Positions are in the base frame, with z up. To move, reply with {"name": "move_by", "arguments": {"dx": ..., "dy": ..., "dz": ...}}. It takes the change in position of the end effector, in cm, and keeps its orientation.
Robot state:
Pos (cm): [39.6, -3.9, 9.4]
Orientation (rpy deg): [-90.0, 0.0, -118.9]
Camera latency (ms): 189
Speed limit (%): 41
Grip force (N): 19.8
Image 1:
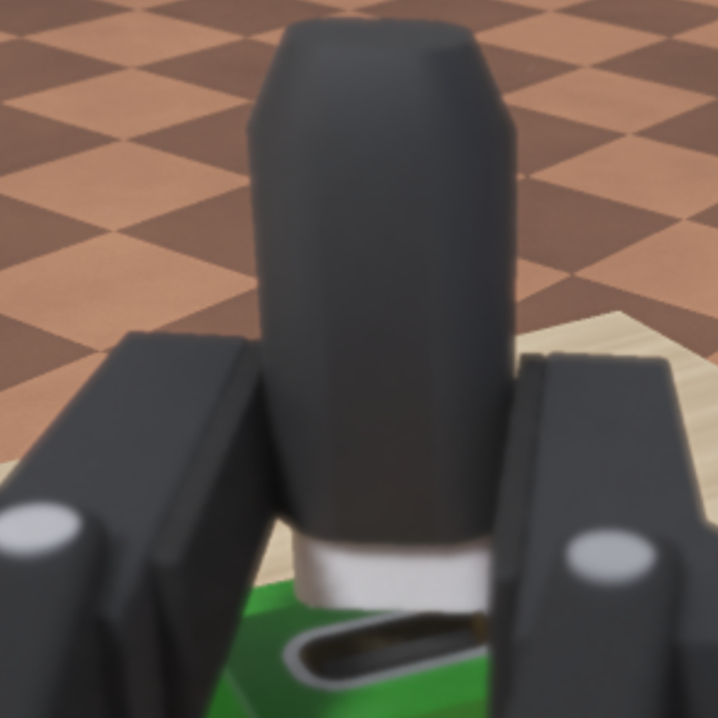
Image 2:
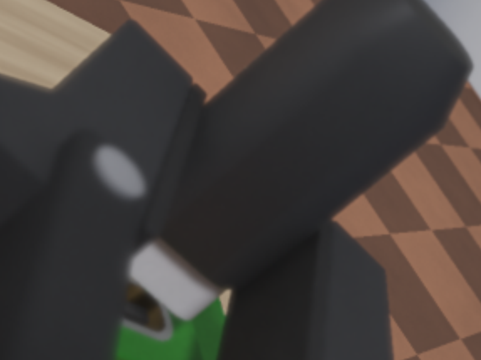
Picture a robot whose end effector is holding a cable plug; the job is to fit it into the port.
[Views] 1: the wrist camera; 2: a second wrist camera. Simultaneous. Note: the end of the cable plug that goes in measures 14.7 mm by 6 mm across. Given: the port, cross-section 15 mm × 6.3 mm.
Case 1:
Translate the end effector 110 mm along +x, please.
{"name": "move_by", "arguments": {"dx": 11.0, "dy": 0.0, "dz": 0.0}}

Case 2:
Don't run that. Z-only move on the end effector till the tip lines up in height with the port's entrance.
{"name": "move_by", "arguments": {"dx": 0.0, "dy": 0.0, "dz": -0.5}}
